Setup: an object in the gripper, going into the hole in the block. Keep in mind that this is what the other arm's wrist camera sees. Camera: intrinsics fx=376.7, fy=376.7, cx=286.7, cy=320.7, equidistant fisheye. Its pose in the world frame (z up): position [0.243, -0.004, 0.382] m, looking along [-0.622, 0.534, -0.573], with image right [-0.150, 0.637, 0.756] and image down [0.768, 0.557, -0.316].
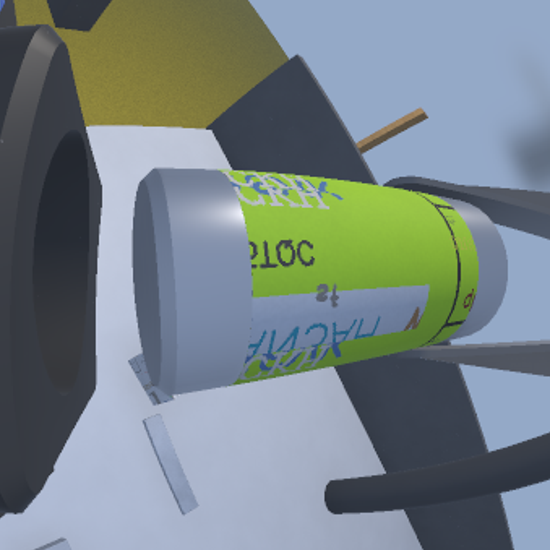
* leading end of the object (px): (142, 283)
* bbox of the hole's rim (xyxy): [32, 129, 89, 394]
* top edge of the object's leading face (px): (139, 182)
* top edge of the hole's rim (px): (82, 137)
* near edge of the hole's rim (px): (33, 256)
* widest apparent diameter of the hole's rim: 265 px
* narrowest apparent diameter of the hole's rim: 56 px
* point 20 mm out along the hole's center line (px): (179, 264)
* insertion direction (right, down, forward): [-0.93, -0.01, -0.37]
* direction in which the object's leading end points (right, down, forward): [-0.88, 0.10, -0.47]
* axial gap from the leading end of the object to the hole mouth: 13.5 mm
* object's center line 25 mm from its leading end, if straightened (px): (268, 287)
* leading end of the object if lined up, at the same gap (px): (143, 263)
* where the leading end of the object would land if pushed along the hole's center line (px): (73, 282)

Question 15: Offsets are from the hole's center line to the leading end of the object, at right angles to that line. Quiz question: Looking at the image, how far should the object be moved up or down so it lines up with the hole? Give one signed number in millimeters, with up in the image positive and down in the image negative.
+3.7 mm

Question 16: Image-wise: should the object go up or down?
Up

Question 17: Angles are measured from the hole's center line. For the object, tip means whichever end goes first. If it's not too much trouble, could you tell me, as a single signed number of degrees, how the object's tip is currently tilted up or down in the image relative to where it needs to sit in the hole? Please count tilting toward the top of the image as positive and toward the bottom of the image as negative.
-6°

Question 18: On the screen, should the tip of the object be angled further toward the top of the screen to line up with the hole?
Yes

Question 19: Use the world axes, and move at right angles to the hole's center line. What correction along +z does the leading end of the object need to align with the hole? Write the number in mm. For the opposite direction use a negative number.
+4.9

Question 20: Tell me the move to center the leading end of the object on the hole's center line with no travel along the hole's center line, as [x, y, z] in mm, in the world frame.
[0.1, -3.0, 4.9]

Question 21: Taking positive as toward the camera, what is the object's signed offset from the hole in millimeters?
-4.4 mm

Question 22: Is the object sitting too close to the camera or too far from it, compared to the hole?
Too far

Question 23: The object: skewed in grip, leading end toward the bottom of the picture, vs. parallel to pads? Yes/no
yes

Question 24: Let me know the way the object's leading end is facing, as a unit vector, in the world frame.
[0.50, -0.75, -0.43]

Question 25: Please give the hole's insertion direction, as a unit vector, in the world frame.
[0.36, -0.79, -0.49]

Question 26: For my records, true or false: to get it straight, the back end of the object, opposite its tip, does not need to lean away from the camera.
True

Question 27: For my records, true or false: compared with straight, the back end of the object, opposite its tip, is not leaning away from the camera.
False
